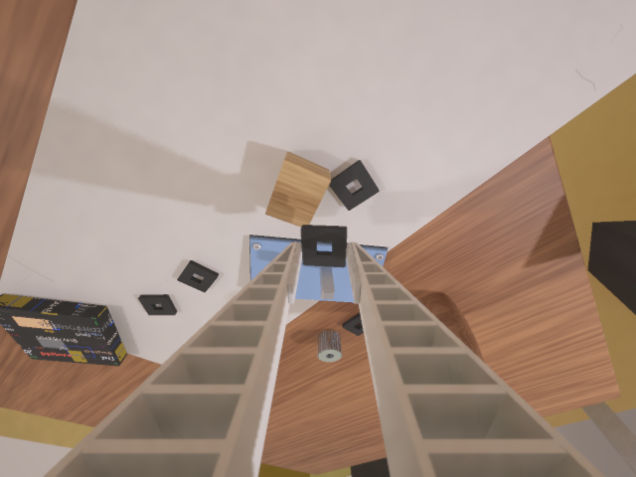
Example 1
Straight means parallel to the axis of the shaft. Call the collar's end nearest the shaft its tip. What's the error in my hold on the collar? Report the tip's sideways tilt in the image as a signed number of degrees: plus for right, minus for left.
8.2°
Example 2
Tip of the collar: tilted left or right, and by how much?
Right by 8.2°
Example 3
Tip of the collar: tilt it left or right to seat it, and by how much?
Left by 8.2°
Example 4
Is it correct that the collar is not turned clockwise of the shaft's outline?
Yes
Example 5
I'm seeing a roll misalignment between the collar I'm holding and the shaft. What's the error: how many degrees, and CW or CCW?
7.7° CCW
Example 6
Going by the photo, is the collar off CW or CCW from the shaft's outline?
It's off 7.7° CCW.
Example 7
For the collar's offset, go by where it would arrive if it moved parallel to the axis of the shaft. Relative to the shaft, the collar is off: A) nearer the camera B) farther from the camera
A
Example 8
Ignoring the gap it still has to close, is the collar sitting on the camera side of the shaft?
Yes
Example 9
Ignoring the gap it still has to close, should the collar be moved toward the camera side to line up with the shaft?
No
